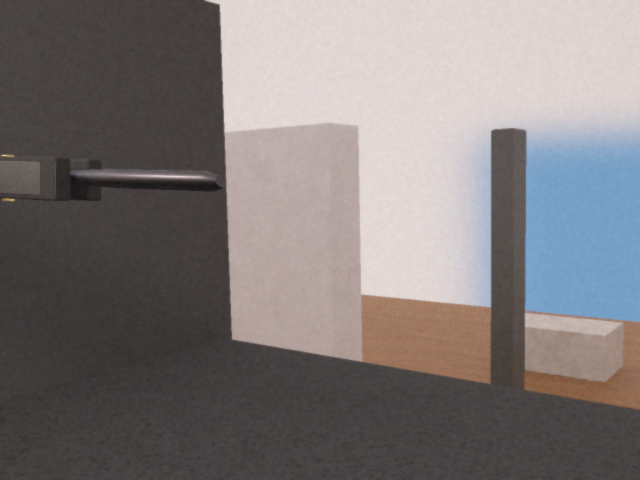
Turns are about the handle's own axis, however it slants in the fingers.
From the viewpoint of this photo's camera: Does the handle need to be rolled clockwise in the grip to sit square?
no
